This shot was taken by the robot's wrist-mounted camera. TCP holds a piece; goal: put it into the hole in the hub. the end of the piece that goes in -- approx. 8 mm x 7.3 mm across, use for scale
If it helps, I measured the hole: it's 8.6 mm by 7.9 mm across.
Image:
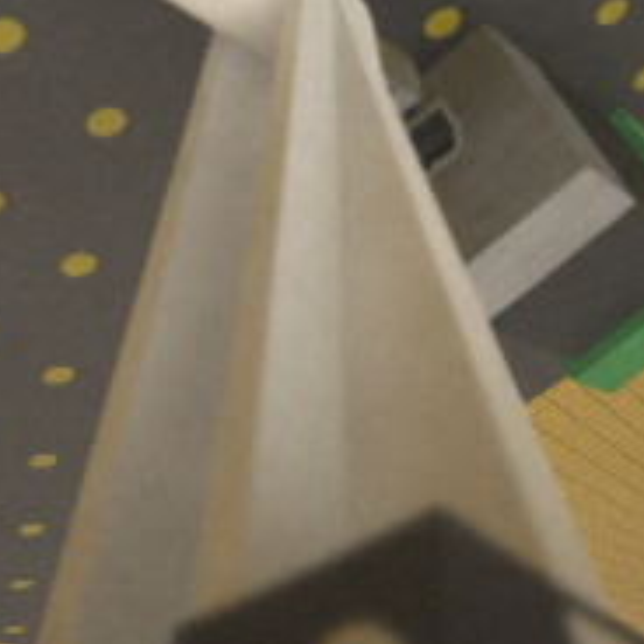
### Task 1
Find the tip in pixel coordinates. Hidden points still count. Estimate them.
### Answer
(396, 93)
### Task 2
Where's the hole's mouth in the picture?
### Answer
(429, 142)
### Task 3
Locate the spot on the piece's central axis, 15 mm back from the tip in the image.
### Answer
(330, 50)
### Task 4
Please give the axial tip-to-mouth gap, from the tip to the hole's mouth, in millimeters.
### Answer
11.8
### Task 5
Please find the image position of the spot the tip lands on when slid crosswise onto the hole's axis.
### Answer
(384, 114)
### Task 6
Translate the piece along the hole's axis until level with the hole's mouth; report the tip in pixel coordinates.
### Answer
(440, 122)
